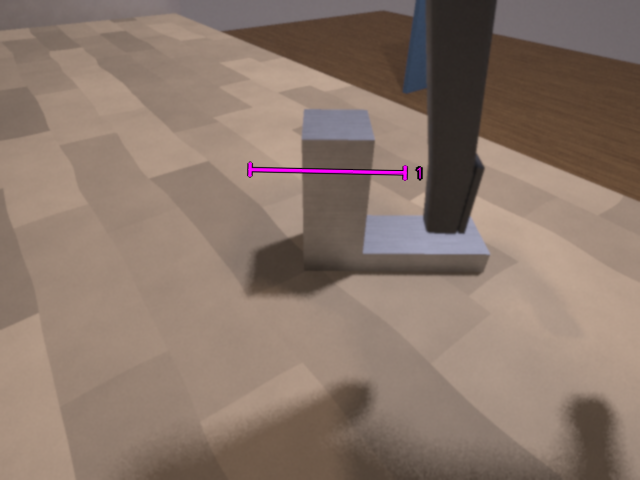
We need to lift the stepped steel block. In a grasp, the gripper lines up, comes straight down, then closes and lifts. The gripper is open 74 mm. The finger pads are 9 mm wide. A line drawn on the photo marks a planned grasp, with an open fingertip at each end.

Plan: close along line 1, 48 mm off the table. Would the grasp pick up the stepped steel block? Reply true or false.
true

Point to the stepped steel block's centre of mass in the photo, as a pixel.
[358, 208]
